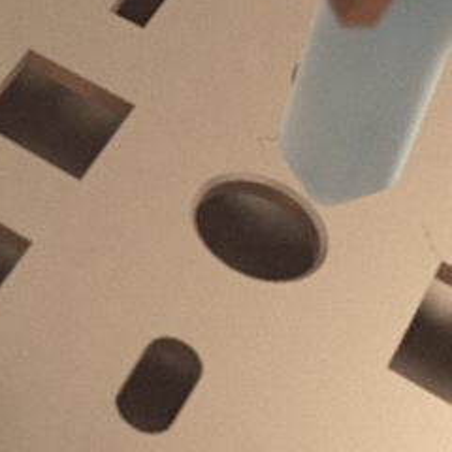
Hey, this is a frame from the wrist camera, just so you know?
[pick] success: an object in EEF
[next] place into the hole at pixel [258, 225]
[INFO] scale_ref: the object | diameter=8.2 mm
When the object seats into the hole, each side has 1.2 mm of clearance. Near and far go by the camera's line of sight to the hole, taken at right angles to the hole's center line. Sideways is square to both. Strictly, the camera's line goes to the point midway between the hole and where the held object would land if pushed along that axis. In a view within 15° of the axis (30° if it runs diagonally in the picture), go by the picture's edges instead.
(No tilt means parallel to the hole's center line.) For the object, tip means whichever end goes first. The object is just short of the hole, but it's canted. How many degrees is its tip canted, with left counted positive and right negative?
-5.4°

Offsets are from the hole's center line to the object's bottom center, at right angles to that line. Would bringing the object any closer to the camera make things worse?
Yes

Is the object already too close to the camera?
Yes
